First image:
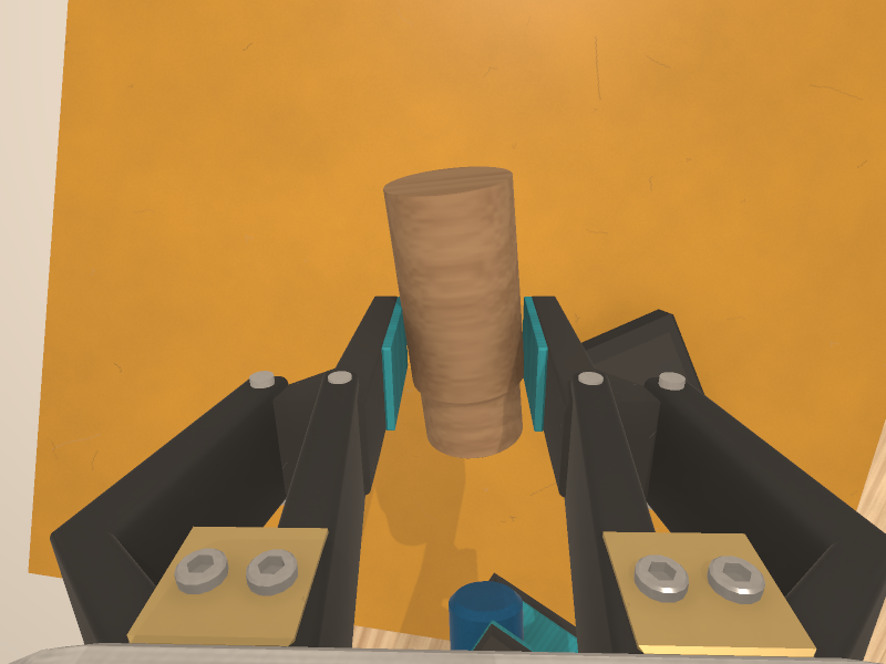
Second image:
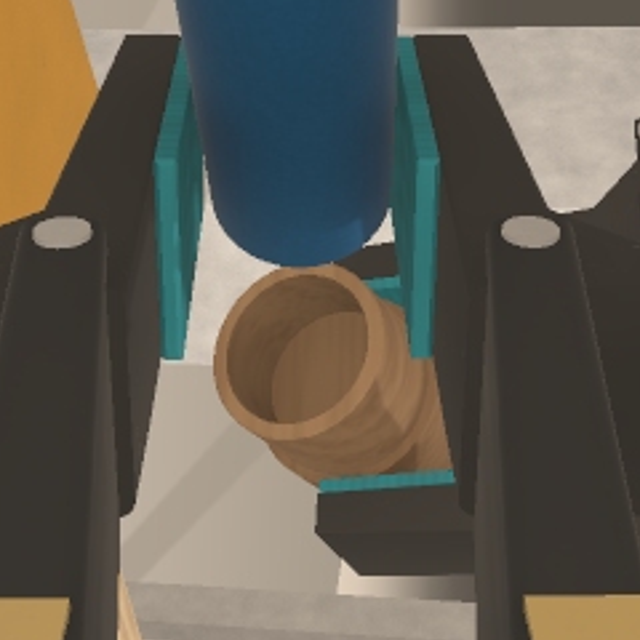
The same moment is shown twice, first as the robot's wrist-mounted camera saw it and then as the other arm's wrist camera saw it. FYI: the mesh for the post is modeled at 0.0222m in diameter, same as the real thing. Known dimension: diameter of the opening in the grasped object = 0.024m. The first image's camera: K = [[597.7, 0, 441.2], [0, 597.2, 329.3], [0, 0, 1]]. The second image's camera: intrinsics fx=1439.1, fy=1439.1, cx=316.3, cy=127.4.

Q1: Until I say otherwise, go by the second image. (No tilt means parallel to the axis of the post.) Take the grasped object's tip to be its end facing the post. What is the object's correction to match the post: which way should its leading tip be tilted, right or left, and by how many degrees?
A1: Right, 22 degrees

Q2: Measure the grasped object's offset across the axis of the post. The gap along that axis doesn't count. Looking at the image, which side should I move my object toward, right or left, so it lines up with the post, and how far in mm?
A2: Right, 2.6 mm

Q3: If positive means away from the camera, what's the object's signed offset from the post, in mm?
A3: +1.9 mm
